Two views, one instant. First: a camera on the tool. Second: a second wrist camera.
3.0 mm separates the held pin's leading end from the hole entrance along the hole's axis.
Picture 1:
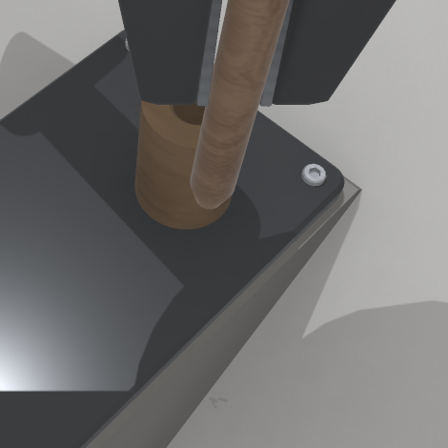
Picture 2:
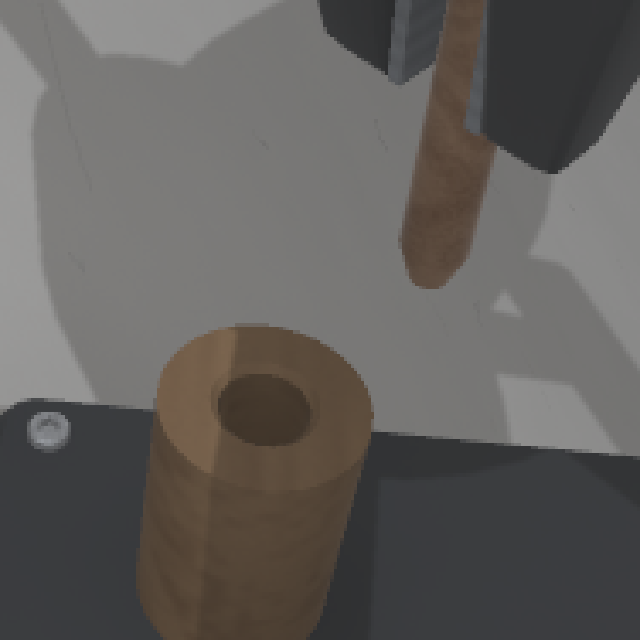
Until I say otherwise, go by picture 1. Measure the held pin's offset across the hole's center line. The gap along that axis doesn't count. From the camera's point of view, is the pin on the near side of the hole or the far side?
The near side.

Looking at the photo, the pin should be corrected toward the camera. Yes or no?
No

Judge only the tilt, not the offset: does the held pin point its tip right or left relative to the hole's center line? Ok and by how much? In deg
1 degree left

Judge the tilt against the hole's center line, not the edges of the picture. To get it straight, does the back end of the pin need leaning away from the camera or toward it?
Toward the camera

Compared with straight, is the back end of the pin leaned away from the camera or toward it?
Away from the camera
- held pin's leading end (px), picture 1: (208, 198)
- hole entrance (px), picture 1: (197, 102)
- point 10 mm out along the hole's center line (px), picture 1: (204, 61)
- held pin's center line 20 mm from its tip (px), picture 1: (230, 110)
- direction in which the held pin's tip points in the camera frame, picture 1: [-0.03, 0.58, 0.81]
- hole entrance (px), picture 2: (265, 403)
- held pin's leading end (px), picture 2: (427, 275)
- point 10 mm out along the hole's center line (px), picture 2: (282, 317)
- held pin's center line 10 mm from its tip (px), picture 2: (447, 189)
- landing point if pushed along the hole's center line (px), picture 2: (420, 299)
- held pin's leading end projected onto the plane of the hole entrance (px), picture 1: (206, 209)
